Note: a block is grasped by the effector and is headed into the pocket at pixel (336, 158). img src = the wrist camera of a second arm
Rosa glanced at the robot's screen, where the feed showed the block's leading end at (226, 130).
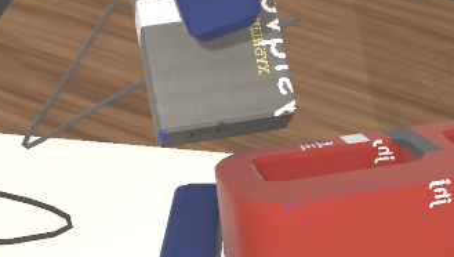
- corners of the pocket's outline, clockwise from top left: (251, 159), (397, 138), (426, 158), (269, 181)
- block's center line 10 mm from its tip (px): (212, 54)
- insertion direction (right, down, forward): [0.09, 0.96, 0.26]
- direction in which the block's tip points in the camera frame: [0.20, 0.96, -0.20]
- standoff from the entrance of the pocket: 5.8 mm
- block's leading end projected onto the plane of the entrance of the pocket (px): (231, 175)
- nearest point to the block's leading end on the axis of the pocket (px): (333, 114)

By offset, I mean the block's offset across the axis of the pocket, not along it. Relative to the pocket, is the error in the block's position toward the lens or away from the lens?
Toward the lens

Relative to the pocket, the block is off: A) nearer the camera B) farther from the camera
A

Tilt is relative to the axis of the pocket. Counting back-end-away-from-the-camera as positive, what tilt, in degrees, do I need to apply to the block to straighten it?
-27 degrees

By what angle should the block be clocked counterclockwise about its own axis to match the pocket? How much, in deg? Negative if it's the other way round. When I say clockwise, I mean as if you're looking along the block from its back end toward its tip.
0

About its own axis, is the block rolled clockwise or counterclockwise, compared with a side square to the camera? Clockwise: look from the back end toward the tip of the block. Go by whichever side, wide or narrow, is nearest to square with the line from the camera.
counterclockwise

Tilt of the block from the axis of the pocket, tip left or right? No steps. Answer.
right

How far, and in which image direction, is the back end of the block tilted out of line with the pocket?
6° to the left
